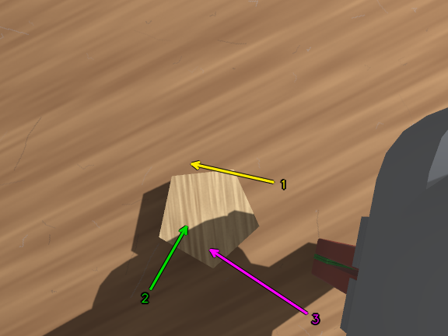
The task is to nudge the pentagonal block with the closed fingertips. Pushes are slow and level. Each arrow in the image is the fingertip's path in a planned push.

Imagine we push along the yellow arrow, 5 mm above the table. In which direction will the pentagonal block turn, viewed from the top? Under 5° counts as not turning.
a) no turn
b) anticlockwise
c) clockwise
b
